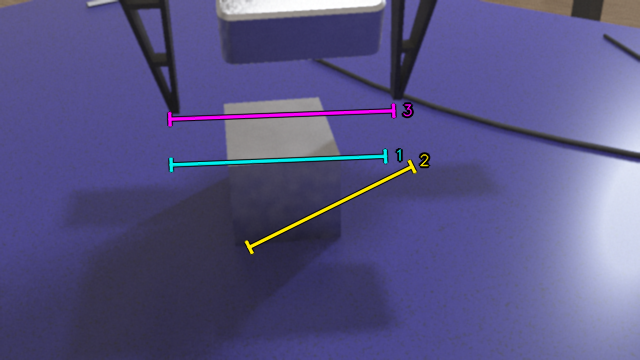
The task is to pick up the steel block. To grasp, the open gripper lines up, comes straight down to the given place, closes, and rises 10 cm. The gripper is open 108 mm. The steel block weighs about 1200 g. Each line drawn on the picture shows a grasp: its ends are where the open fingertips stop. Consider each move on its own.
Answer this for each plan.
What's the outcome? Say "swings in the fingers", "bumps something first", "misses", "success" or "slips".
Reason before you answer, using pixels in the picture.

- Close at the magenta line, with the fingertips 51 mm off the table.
Open fingertips: [169, 119] and [393, 110]
Way in: clear.
Between the pads: nothing. They close 8 mm short of it.
Answer: misses

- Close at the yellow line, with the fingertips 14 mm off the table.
Open fingertips: [249, 247] and [412, 166]
Way in: clear.
The fingers overlap it by 29 mm from their tips.
They meet a corner or a slope.
That's too steep for friction to hold.
Answer: slips
